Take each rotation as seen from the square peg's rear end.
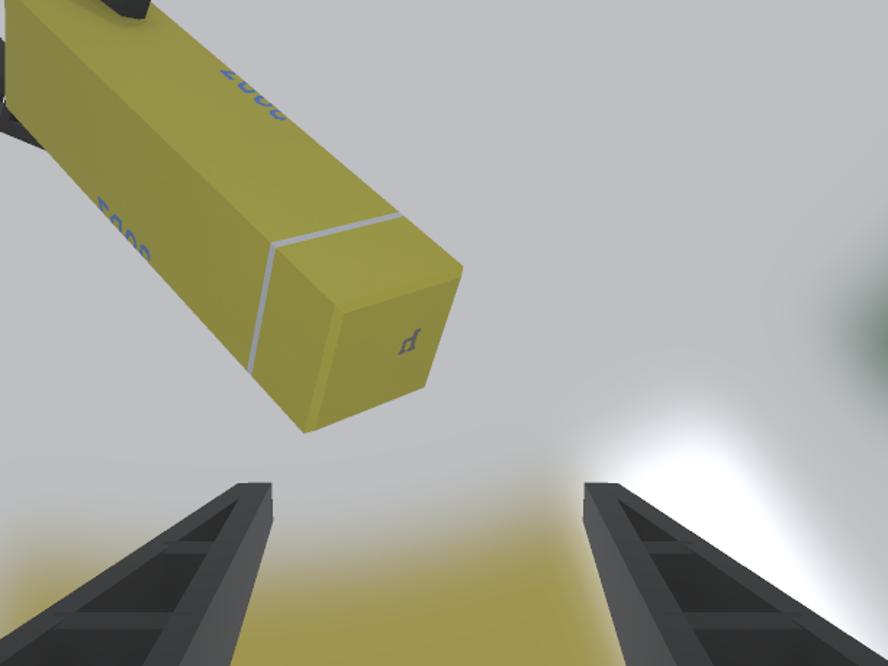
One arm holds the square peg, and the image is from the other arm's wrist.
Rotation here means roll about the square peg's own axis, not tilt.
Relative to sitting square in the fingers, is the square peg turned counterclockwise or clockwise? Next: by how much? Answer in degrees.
clockwise, 15°
